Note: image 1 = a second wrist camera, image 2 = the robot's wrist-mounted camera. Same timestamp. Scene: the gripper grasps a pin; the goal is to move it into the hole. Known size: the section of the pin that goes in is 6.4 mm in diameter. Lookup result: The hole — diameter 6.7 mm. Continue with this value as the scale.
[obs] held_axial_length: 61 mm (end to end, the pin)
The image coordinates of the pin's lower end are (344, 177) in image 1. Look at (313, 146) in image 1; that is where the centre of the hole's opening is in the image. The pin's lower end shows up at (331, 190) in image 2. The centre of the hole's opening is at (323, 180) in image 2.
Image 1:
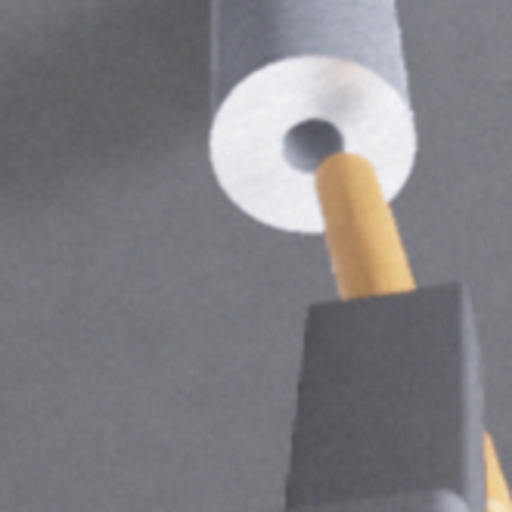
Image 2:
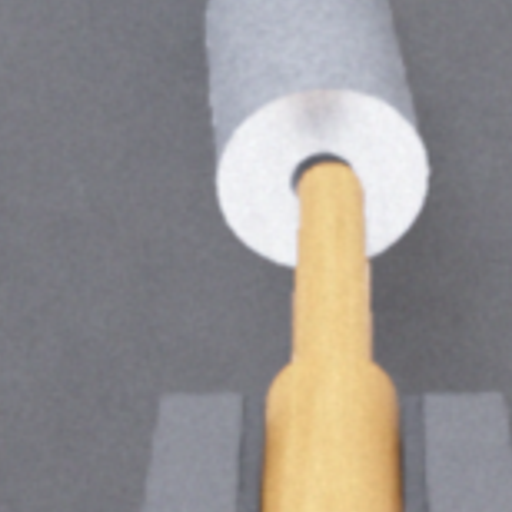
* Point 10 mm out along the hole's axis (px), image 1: (317, 200)
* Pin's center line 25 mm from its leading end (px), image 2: (332, 322)
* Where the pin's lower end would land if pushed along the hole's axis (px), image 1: (341, 143)
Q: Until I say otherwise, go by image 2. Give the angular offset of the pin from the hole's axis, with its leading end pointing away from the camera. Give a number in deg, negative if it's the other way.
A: 6
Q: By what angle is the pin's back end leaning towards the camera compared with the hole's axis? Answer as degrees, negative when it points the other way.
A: 6
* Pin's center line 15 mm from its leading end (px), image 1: (365, 250)
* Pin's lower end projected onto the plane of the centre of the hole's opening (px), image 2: (326, 155)
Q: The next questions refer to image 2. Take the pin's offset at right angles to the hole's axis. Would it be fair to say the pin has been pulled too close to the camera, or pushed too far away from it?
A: pulled
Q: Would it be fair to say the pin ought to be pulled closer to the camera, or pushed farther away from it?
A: pushed
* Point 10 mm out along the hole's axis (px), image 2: (331, 236)
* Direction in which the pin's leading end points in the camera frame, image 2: [0.00, -0.47, 0.88]
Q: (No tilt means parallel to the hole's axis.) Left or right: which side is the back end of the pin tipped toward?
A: Left
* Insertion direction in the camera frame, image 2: [-0.09, -0.55, 0.83]
